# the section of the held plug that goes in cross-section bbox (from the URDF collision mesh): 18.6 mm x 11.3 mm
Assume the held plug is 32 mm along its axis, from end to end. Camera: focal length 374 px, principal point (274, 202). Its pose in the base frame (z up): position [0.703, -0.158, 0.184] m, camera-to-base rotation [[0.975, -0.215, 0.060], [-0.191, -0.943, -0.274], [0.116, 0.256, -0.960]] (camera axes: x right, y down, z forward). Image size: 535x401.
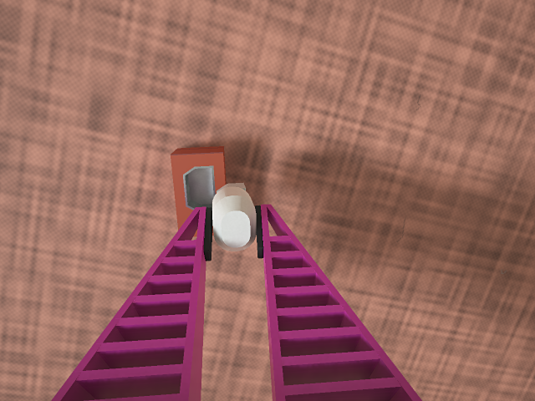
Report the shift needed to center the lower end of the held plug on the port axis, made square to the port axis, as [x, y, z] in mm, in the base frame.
[-12.1, 7.3, 0.0]

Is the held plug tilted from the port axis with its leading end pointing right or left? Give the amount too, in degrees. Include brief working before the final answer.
Leading end at (231, 205)
30 mm back along its center line: (235, 227)
If it were straight, that would be at (231, 228)
The difference has a component of 4.3 px right
At about 2.94 px/mm, that's 4.3 / 2.94 = 1.5 mm
Its tail end leans asin(1.5 / 30) = 3° that way, so its leading end points left
=> left, 3°

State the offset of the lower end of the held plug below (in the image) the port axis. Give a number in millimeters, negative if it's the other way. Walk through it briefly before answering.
Leading end at (231, 205), port at (199, 189)
Gap along the axis ≈ 8.7 mm
Pushed straight in, it lands at (230, 199)
Its miss has a component of 10.8 px down in the image
Scale that way ≈ 2.22 px/mm
Offset = 10.8 / 2.22 = 4.9 mm
=> 4.9

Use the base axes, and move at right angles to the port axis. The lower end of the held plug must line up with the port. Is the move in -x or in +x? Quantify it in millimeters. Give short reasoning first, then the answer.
Move right ≈ -13.3 mm, along [0.98, -0.19, 0.00]
Move down in the image ≈ -4.9 mm, along [-0.19, -0.98, 0.00]
x: -13.3 × 0.98 + -4.9 × -0.19 = -12.1 mm
=> -x, 12.1 mm

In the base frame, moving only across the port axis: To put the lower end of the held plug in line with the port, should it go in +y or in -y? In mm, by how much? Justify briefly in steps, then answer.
Move right ≈ -13.3 mm, along [0.98, -0.19, 0.00]
Move down in the image ≈ -4.9 mm, along [-0.19, -0.98, 0.00]
y: -13.3 × -0.19 + -4.9 × -0.98 = 7.3 mm
=> +y, 7.3 mm

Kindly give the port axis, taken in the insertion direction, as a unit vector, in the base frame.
[0.00, 0.00, -1.00]

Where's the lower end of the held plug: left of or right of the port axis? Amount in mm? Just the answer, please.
right, 13.3 mm

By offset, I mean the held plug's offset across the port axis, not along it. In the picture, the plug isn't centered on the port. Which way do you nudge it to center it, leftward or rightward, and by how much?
Leftward, 13.3 mm
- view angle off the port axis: 14°
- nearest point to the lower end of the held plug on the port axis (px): (198, 194)
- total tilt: 3°
